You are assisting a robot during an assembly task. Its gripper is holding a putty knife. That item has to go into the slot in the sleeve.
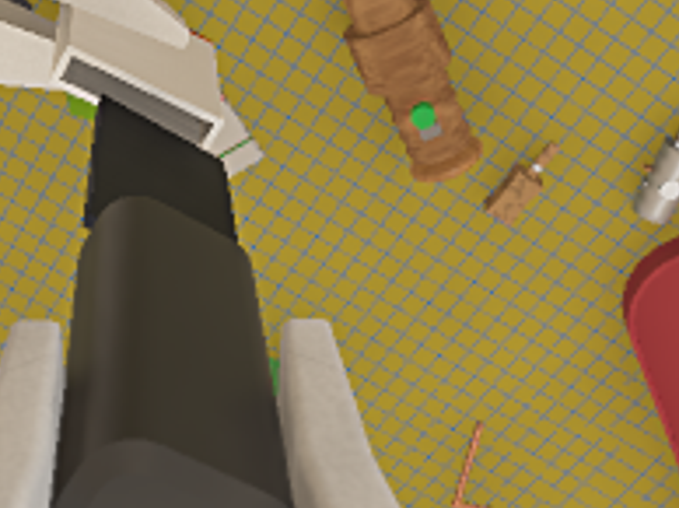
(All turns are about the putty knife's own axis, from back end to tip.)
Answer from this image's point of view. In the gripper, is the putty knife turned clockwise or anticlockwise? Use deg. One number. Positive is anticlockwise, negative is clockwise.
-30
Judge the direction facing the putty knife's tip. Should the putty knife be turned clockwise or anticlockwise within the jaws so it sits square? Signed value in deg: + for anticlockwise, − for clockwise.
-30
